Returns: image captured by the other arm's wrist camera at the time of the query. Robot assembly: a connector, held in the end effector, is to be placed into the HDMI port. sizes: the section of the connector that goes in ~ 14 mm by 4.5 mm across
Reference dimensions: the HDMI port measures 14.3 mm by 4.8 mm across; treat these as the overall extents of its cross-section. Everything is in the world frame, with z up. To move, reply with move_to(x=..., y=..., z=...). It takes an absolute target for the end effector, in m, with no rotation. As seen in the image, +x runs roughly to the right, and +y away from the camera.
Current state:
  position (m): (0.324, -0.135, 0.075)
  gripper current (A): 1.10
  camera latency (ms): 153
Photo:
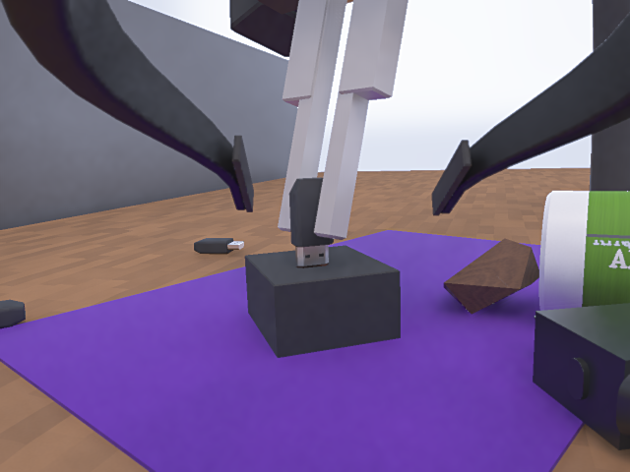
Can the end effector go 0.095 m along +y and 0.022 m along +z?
move_to(x=0.324, y=-0.040, z=0.097)
